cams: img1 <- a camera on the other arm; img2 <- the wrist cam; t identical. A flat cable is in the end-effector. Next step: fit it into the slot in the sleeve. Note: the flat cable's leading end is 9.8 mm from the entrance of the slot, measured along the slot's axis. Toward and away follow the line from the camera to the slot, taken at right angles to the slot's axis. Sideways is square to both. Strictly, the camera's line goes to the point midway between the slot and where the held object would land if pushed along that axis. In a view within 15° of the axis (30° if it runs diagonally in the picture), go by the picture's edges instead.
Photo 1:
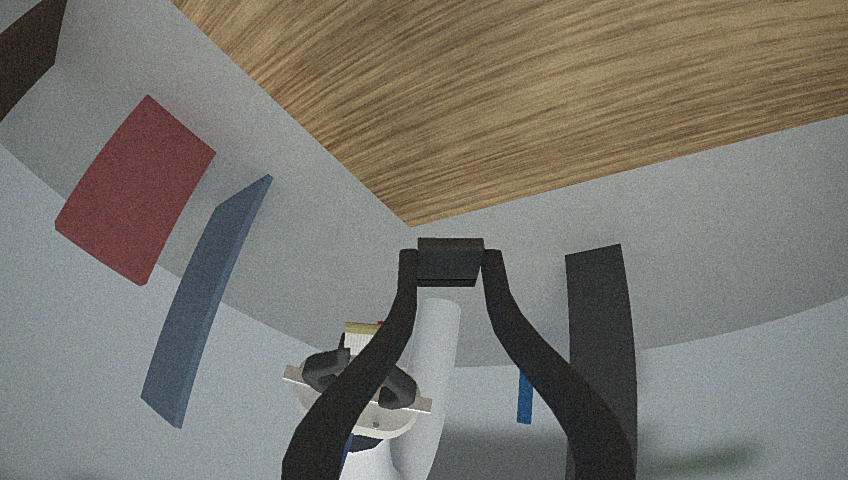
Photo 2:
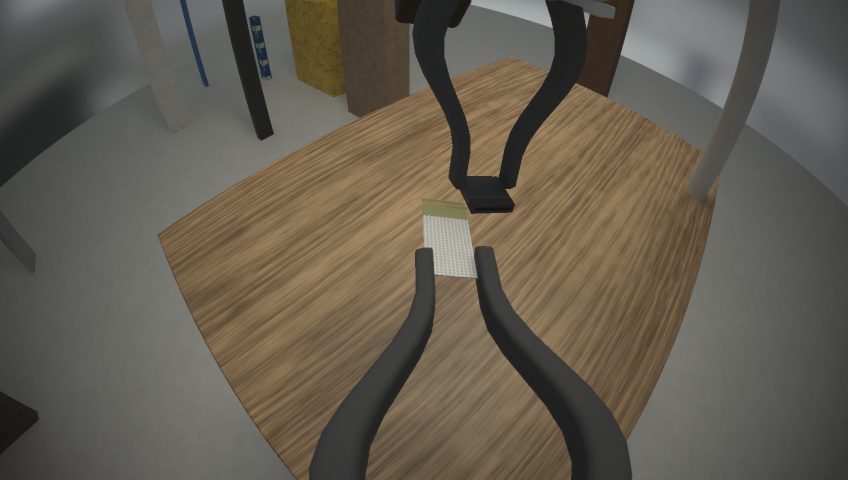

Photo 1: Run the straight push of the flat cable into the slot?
No. Swing the flat cable's tail end 11 deg right, pivoting on its tip. Shift the flat cable 29.6 mm right and 11.4 mm to the far side. Then guide it straight in.

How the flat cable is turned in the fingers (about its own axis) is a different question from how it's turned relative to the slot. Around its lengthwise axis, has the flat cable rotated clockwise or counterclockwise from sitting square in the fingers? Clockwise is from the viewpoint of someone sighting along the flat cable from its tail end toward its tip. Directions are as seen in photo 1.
Clockwise
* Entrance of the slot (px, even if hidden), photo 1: (445, 281)
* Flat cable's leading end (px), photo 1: (367, 324)
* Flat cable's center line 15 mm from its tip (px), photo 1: (365, 338)
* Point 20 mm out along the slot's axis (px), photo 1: (442, 305)
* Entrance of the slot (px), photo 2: (493, 209)
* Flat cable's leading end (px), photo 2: (443, 200)
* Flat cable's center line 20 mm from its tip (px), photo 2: (447, 236)
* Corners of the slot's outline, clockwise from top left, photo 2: (476, 208), (511, 207), (510, 210), (475, 211)
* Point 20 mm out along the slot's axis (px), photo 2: (510, 240)
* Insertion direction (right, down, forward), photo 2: [-0.20, -0.67, 0.71]
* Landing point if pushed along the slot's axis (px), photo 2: (437, 186)
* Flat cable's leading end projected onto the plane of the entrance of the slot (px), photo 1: (364, 312)

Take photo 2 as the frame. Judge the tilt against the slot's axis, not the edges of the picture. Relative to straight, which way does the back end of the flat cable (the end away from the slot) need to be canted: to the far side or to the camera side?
Far side

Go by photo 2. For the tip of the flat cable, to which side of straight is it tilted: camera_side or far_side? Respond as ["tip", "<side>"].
["tip", "far_side"]
